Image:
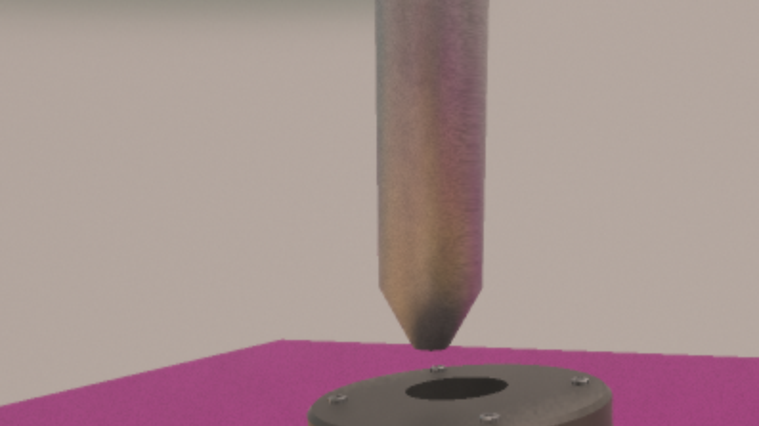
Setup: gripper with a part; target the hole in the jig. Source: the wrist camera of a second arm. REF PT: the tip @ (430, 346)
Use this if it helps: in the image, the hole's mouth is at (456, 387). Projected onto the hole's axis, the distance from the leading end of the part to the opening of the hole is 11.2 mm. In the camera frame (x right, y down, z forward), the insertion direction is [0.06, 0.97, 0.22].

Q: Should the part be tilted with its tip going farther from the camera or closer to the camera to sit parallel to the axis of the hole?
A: closer

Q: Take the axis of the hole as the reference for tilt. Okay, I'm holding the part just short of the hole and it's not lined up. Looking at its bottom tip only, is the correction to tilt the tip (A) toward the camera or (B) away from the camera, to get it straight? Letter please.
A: A

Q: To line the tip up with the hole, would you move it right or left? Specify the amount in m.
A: right, 0.0062 m

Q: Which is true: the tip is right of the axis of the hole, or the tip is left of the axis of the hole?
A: left

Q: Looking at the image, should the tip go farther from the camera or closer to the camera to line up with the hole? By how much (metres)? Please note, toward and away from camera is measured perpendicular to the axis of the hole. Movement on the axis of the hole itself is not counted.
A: Unclear from this view: probably between 0.0050 m closer and 0.0060 m farther. I'd look again from closer, or from another side.

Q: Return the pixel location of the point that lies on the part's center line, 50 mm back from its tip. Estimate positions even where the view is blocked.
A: (431, 155)

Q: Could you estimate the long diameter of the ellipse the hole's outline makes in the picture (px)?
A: 103 px

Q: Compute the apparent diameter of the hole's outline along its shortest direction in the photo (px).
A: 22 px

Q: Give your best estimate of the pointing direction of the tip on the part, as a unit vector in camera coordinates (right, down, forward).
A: [-0.03, 0.96, 0.28]

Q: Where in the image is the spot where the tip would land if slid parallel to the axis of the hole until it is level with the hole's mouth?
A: (433, 386)
